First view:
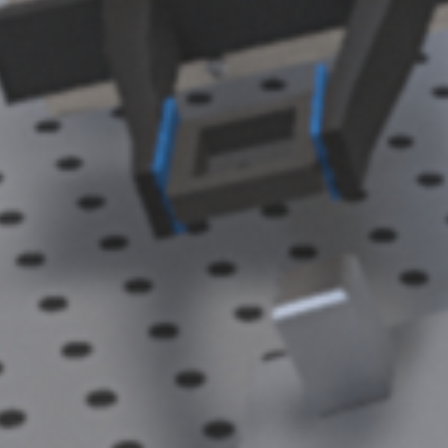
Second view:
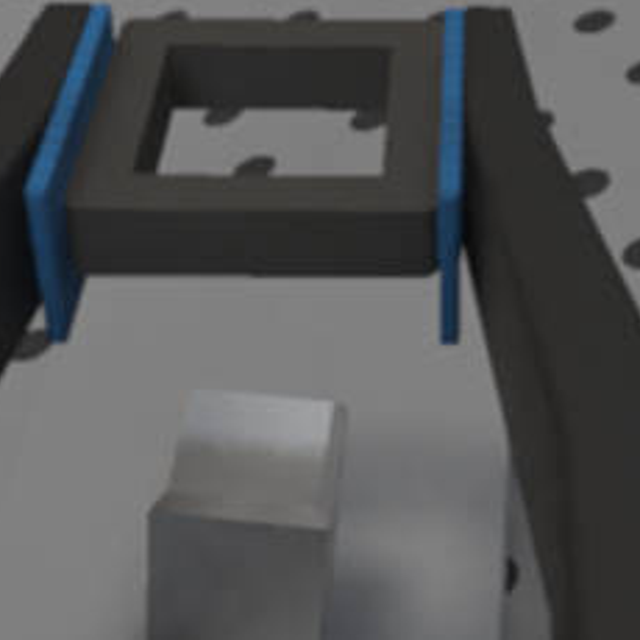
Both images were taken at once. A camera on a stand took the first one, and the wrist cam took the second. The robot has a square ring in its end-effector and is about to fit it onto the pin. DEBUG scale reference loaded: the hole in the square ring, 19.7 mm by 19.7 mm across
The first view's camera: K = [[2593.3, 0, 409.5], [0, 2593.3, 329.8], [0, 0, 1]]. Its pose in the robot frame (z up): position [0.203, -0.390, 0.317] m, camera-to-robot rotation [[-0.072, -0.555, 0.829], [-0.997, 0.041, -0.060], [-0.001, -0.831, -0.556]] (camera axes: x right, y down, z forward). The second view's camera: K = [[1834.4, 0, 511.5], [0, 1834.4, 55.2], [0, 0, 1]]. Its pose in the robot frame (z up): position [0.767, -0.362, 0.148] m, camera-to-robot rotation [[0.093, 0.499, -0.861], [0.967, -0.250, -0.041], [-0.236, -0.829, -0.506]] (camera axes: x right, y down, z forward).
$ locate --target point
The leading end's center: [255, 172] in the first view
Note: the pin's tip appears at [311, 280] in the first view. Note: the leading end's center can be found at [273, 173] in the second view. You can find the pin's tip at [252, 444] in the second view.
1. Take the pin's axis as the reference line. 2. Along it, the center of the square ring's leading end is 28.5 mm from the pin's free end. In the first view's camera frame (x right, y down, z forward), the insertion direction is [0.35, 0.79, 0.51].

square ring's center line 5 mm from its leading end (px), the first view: [247, 150]
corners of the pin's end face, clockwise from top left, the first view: [283, 271], [345, 253], [340, 290], [276, 308]
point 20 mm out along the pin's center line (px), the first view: [273, 198]
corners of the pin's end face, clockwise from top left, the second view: [192, 387], [333, 402], [316, 506], [165, 490]
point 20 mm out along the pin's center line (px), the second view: [261, 275]
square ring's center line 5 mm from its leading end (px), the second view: [270, 124]
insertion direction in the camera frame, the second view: [-0.11, 0.84, 0.53]
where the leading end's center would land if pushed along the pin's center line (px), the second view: [259, 419]
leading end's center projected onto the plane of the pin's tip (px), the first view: [309, 290]
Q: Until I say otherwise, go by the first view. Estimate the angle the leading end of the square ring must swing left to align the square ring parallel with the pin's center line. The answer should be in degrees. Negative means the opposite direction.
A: -5
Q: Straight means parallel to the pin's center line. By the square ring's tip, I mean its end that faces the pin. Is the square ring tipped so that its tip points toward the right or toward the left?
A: Its tip points toward the left.
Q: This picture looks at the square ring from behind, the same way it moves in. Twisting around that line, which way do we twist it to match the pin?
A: Clockwise.
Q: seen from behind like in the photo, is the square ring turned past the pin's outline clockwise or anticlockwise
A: anticlockwise
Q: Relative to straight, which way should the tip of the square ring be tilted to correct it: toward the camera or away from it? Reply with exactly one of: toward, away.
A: toward
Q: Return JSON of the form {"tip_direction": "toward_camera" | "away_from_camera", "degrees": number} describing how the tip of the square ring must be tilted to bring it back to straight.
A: {"tip_direction": "toward_camera", "degrees": 2}
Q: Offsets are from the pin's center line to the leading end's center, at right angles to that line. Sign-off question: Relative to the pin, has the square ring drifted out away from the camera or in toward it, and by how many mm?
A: In toward the camera, 3 mm
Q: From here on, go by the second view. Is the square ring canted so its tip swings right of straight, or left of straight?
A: Right
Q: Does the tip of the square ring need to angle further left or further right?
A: Further left
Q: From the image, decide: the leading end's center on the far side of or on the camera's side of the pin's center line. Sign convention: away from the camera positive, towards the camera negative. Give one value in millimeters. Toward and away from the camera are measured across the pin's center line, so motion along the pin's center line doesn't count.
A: +3
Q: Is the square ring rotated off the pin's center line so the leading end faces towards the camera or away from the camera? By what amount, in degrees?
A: 1° towards
